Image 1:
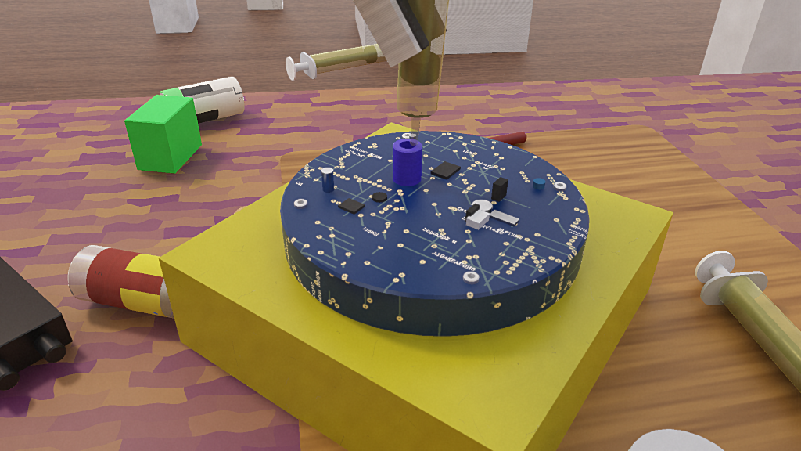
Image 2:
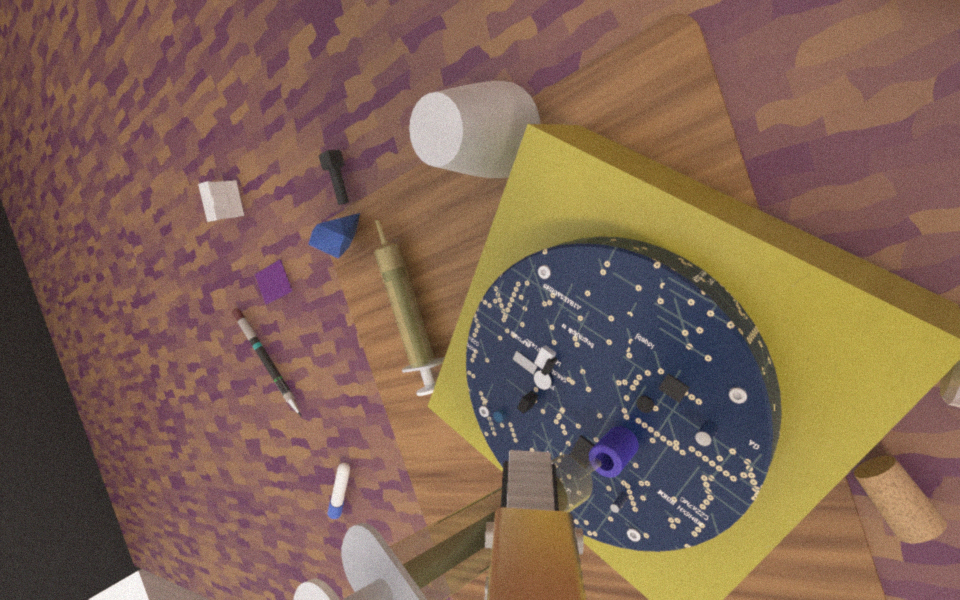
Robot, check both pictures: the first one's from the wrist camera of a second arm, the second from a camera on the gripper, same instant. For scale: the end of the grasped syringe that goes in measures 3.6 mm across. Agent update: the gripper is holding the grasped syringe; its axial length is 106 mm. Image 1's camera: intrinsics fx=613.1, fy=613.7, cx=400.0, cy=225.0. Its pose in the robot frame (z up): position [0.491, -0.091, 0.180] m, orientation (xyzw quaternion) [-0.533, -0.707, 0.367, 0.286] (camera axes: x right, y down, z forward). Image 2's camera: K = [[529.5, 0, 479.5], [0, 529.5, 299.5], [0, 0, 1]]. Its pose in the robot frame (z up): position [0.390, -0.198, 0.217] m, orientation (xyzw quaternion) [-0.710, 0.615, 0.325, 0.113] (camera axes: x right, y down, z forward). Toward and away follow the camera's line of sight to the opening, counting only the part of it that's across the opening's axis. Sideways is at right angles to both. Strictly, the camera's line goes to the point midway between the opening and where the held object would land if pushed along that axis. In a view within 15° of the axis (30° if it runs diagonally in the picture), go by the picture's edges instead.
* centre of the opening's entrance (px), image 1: (407,144)
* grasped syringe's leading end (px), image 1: (413,143)
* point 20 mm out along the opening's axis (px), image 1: (408,96)
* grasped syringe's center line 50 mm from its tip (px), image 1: (423,21)
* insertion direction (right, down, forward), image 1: [-0.01, 0.82, 0.57]
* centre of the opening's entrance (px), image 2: (604,461)
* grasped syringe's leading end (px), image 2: (597,462)
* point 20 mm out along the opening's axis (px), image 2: (576,493)
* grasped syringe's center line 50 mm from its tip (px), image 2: (505,519)
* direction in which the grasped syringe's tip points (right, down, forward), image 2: [0.65, -0.06, 0.76]
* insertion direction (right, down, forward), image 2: [0.60, -0.24, 0.76]
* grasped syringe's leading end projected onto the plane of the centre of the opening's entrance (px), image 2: (598,461)
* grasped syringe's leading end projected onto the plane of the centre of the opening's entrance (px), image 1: (413,144)
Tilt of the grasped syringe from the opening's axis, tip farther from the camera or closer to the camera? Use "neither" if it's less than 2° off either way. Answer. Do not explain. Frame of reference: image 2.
farther
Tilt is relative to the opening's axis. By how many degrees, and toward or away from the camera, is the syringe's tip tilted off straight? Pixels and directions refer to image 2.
6 degrees, away from the camera.
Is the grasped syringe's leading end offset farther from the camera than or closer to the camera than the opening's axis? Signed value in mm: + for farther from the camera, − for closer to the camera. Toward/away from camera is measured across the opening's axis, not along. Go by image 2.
2
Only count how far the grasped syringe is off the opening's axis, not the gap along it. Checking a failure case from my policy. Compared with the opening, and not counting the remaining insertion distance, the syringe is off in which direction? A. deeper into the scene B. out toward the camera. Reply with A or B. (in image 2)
A
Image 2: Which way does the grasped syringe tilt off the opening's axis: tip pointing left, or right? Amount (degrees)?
right, 9°
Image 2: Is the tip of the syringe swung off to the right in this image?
Yes.
